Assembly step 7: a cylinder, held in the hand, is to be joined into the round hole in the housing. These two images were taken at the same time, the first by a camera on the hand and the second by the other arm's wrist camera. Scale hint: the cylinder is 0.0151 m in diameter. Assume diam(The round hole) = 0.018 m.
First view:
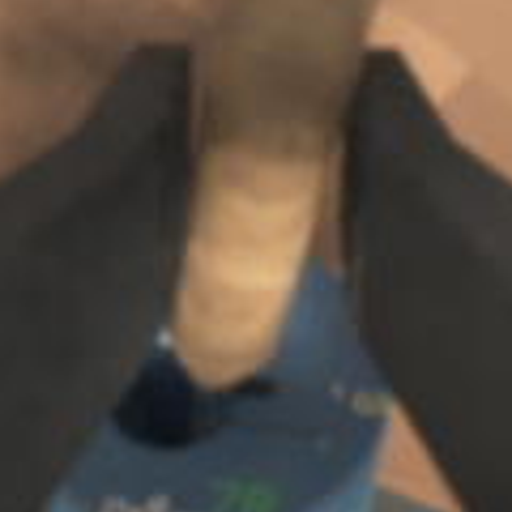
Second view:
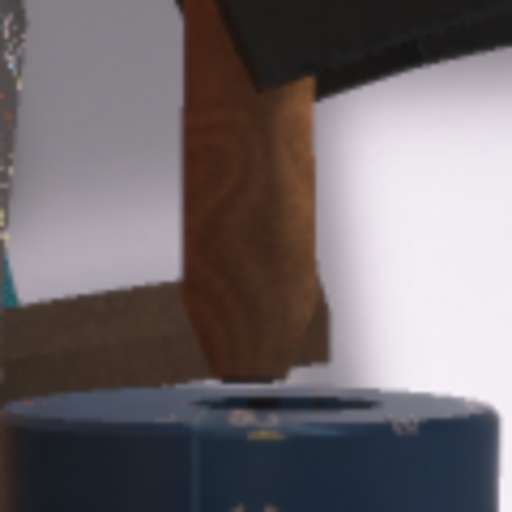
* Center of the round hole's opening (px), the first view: (169, 388)
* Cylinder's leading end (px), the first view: (213, 364)
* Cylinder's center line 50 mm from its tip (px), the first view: (274, 109)
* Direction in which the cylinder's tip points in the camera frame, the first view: [-0.16, 0.74, 0.66]
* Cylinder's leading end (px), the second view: (250, 380)
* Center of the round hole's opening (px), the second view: (285, 403)
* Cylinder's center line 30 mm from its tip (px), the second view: (248, 123)
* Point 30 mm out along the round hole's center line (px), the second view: (286, 121)
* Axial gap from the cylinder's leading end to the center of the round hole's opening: 2.1 mm
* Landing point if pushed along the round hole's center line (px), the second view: (250, 399)
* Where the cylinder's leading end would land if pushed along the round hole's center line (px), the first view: (214, 372)
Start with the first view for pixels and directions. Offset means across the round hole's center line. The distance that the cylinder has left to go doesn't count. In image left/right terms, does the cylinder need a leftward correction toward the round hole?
Yes
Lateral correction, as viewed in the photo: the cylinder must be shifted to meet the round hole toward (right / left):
Left
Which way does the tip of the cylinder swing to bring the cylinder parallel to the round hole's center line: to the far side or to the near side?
Near side
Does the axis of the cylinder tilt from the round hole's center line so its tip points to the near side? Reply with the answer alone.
No
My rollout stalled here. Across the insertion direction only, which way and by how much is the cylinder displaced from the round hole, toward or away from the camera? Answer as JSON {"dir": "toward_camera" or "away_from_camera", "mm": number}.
{"dir": "away_from_camera", "mm": 2.2}
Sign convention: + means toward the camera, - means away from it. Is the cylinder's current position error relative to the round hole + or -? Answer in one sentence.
The error is -.
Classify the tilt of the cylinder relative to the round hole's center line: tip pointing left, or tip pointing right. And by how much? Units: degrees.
Left, 9°
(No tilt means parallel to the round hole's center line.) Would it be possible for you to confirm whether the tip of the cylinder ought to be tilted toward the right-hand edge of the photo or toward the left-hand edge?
It ought to be tilted toward the right-hand edge.
